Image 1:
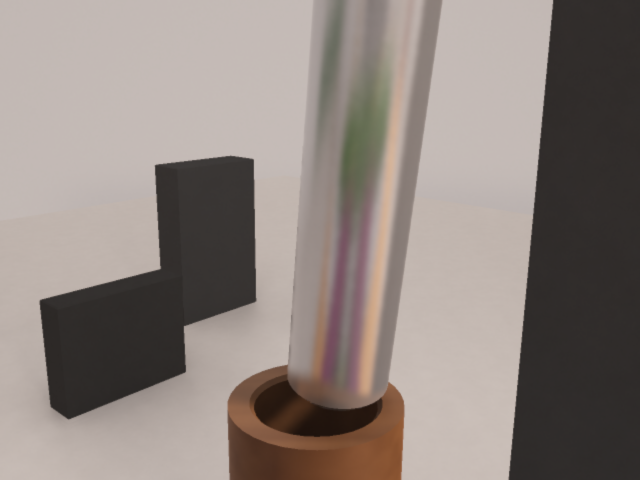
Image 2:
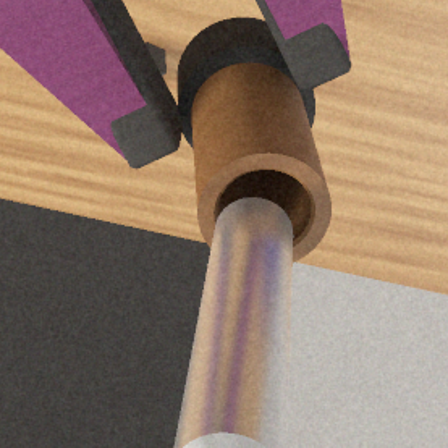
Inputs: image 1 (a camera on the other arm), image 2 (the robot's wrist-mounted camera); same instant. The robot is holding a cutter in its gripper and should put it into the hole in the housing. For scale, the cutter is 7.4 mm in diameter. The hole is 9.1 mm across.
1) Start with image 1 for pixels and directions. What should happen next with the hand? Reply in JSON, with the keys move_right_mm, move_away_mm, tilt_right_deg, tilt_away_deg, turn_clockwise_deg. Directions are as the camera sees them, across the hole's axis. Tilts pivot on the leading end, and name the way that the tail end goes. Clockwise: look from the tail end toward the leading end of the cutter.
{"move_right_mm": -1.5, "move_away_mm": -0.7, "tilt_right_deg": -4, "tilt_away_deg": 9, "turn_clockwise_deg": 0}
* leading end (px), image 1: (336, 385)
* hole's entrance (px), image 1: (316, 400)
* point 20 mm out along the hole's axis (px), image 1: (318, 124)
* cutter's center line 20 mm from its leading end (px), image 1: (364, 117)
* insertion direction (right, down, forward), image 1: [-0.01, 0.97, 0.25]
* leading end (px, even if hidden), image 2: (254, 230)
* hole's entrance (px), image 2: (264, 212)
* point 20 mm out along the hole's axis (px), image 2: (287, 346)
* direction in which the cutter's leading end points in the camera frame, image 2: [0.10, -0.29, 0.95]
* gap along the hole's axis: 0.9 mm
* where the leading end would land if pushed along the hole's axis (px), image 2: (253, 225)
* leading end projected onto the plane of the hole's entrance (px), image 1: (336, 396)
